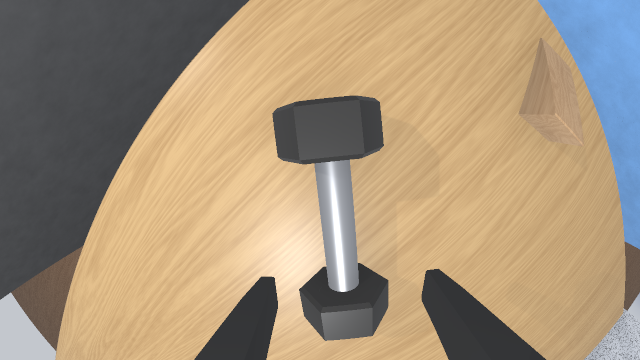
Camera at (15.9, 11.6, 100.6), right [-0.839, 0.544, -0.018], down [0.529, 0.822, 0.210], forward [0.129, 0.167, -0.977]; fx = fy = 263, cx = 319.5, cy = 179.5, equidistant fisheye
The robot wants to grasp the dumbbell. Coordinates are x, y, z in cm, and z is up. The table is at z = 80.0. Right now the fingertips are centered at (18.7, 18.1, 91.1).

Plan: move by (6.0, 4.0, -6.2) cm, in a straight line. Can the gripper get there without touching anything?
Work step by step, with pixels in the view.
Path of the gripper's tip: (351, 290) to (301, 310)
Height above the table: 11.1 cm to 4.9 cm
After 7.4 cm, a finger hits the dumbbell at (356, 309).
Answer: No.

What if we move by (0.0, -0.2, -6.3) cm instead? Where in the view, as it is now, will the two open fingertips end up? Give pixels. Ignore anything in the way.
(290, 231) and (390, 228)

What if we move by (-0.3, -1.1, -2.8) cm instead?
(276, 241) and (402, 238)

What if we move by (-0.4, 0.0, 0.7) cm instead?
(282, 295) and (437, 287)

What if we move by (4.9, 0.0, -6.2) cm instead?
(237, 266) and (330, 267)

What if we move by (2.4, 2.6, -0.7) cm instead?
(272, 333) and (396, 329)

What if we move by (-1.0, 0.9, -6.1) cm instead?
(312, 238) and (410, 234)

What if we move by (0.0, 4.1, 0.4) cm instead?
(325, 348) and (451, 334)

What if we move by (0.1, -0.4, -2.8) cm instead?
(278, 255) and (401, 251)
